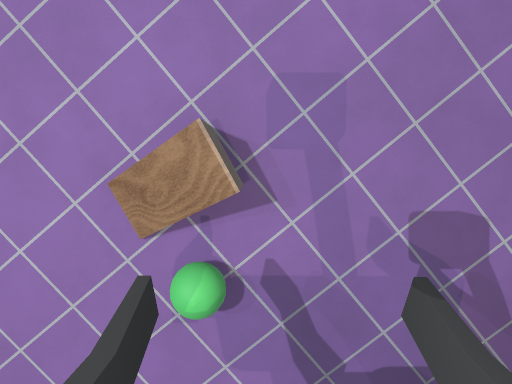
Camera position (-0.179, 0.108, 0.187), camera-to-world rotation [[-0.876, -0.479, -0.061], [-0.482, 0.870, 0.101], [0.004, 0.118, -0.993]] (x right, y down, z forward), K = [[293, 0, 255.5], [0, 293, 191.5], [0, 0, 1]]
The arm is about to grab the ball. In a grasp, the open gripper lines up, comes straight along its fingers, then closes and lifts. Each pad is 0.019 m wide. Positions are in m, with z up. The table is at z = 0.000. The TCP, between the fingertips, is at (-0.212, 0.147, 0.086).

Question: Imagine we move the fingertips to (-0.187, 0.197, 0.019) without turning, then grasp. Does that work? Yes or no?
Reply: Yes
